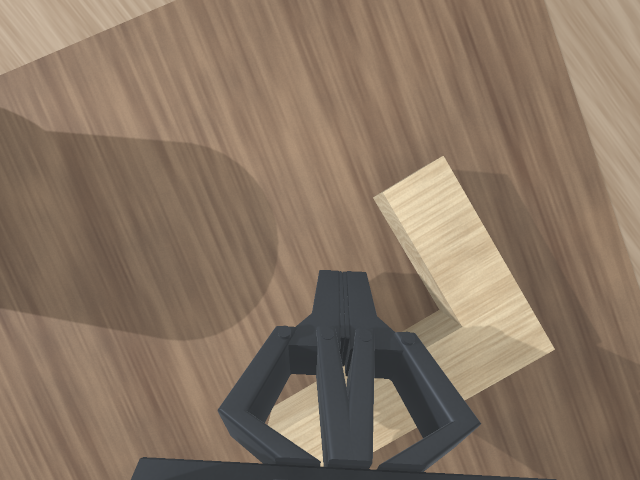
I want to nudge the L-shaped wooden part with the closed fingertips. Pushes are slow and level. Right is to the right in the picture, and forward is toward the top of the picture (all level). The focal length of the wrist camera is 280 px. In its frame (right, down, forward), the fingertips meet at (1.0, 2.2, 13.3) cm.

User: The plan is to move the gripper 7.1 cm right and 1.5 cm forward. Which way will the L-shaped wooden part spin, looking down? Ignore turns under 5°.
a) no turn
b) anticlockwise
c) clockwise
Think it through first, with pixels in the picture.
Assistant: The push goes from (341, 286) to (493, 254).
In the picture, it goes mostly right.
The center of mass is at (413, 334).
The push's line passes above the center of mass.
Pushing right, above the center of mass, turns it clockwise.
Answer: c

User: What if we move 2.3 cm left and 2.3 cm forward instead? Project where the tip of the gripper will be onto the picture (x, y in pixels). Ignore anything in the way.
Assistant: (292, 237)
